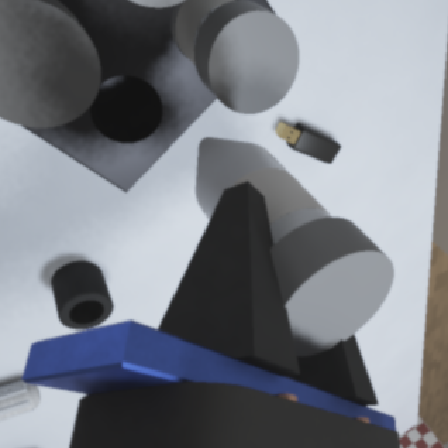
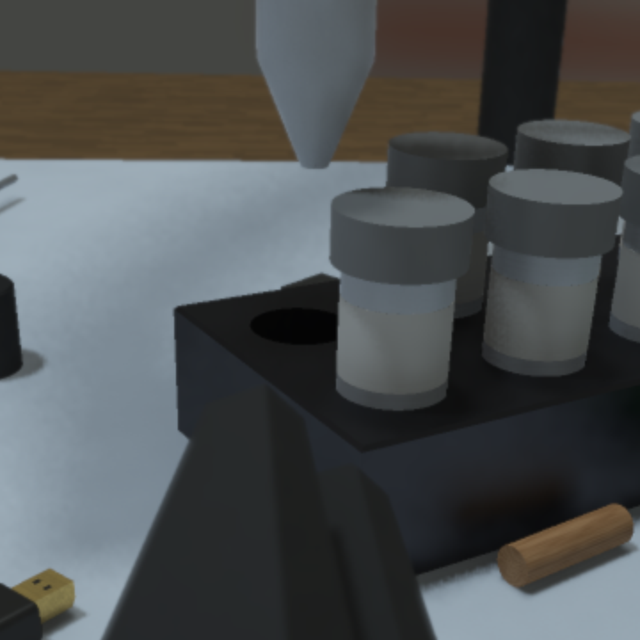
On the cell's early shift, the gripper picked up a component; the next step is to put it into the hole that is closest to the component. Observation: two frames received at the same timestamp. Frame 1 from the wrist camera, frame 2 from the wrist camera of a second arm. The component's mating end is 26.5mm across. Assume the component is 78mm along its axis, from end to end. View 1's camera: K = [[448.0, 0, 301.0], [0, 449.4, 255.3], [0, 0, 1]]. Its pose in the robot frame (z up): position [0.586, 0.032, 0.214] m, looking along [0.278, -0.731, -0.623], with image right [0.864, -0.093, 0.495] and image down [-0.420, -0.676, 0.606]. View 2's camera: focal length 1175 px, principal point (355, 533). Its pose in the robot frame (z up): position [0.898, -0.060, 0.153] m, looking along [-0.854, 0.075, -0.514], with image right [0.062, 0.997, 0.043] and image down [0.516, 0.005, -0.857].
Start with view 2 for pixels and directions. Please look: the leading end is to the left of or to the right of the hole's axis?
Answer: right
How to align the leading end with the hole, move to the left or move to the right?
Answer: left
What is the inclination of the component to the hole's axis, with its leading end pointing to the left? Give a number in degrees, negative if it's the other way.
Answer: -0.8
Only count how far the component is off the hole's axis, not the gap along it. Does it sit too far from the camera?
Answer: No.
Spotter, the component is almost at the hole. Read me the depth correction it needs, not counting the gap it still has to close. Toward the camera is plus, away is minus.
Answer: -16 mm
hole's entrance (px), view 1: (127, 111)
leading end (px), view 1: (207, 146)
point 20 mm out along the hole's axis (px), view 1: (142, 133)
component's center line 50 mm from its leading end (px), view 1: (279, 234)
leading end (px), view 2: (314, 165)
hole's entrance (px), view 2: (300, 325)
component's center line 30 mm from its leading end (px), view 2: (315, 28)
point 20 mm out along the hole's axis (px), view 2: (302, 252)
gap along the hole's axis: 46 mm
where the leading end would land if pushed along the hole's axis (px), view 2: (310, 348)
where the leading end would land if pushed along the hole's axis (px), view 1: (165, 93)
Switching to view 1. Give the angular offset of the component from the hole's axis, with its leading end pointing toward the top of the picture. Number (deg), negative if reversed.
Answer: 0.8
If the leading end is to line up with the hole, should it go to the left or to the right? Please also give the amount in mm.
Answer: left, 16 mm
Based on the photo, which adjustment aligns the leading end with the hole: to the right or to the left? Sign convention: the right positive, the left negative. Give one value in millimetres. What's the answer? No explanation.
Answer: -16
